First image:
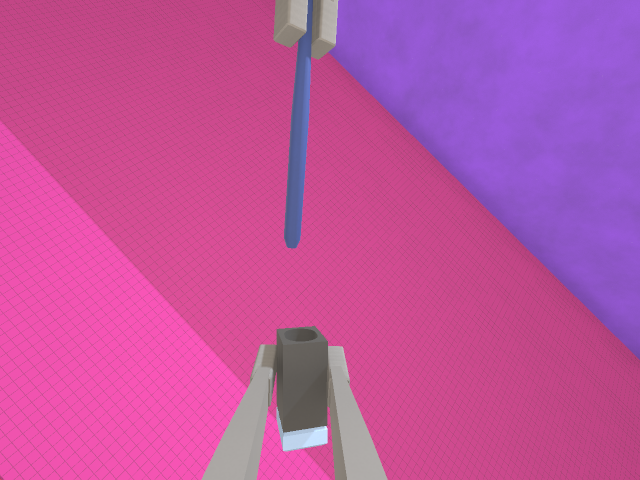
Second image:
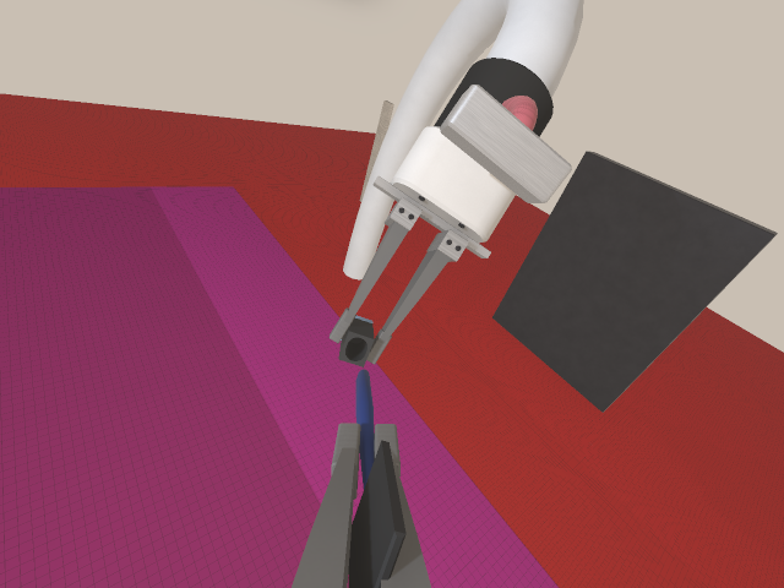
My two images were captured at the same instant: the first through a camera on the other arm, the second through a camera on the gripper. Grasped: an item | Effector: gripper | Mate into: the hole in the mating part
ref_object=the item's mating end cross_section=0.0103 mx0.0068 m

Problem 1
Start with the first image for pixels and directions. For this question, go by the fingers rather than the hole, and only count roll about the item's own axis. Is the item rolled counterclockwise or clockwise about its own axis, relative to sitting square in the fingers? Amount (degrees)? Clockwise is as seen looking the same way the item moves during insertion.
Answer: Clockwise, 17°
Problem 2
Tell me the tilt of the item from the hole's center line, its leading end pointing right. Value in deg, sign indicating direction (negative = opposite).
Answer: -4
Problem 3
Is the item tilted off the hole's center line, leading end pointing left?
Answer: Yes
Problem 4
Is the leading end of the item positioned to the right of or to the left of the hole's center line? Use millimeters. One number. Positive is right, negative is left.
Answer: -4.2
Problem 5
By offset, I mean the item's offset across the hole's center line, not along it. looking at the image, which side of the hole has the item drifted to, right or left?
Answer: left
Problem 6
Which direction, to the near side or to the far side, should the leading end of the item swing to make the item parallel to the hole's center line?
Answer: Near side
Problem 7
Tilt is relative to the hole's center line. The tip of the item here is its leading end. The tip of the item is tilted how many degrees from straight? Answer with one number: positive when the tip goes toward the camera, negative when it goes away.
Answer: -8°
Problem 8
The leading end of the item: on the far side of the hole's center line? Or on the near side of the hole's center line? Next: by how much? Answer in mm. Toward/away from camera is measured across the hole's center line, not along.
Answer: Near side, 1.1 mm
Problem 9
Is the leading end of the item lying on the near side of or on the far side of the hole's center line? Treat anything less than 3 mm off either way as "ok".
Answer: ok
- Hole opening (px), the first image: (300, 334)
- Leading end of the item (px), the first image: (291, 247)
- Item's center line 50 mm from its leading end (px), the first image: (299, 130)
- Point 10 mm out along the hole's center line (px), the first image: (300, 312)
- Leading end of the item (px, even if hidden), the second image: (362, 375)
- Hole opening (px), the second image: (356, 349)
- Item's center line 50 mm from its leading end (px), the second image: (364, 407)
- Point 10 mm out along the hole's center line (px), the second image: (356, 355)
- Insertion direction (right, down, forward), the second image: [-0.08, -0.23, 0.97]
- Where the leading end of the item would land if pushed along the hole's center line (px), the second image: (362, 350)
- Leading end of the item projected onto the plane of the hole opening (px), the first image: (291, 335)
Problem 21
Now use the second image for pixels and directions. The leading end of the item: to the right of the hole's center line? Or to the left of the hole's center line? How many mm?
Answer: Right, 4.2 mm
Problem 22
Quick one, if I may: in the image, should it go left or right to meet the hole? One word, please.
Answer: left
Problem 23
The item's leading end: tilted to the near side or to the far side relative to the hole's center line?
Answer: Far side
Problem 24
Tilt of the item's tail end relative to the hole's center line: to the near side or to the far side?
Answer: Near side
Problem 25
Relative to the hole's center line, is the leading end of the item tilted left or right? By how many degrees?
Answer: Left, 1°
